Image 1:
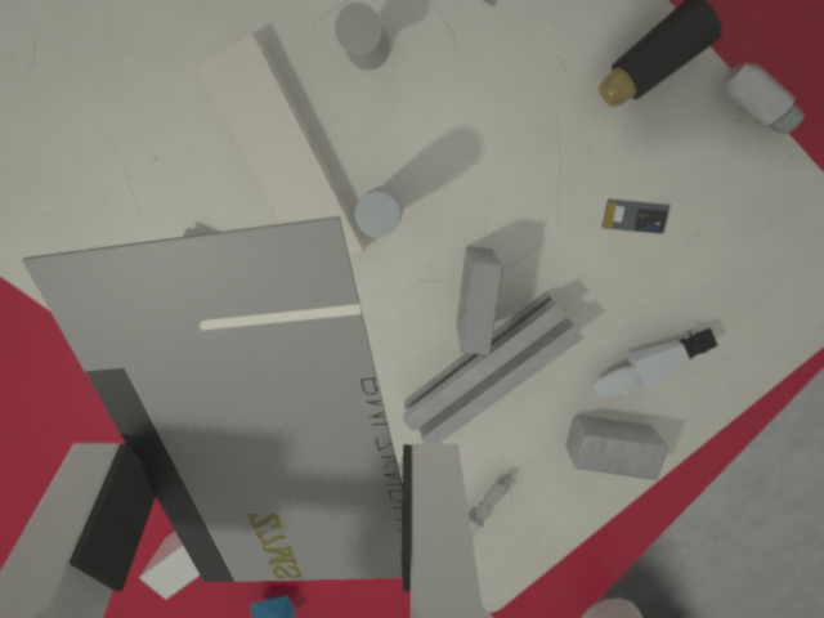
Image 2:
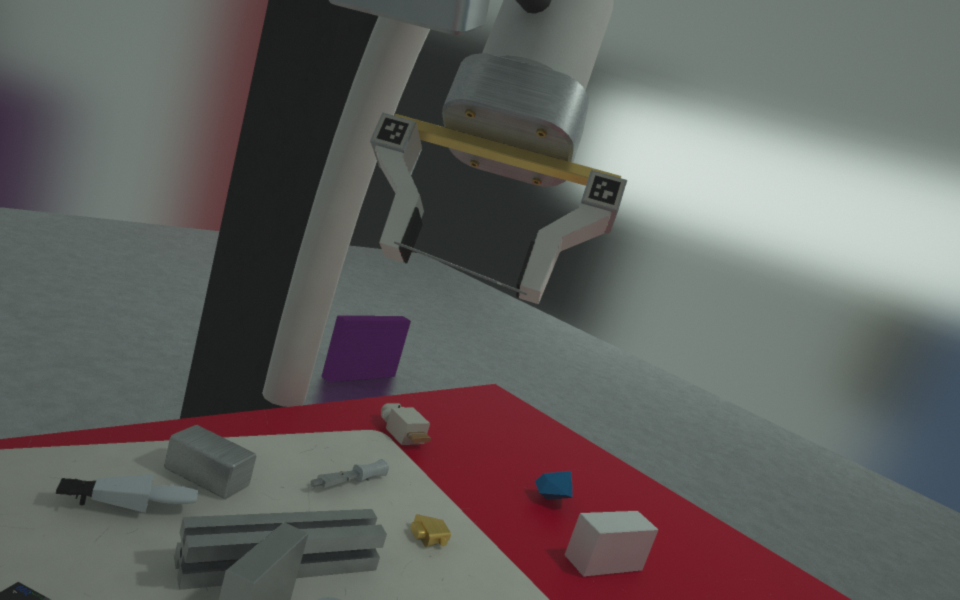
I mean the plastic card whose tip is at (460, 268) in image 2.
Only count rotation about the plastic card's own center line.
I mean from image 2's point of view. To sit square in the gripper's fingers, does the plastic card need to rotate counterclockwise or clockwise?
Counterclockwise
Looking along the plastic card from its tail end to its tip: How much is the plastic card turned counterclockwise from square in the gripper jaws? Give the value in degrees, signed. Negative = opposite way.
5
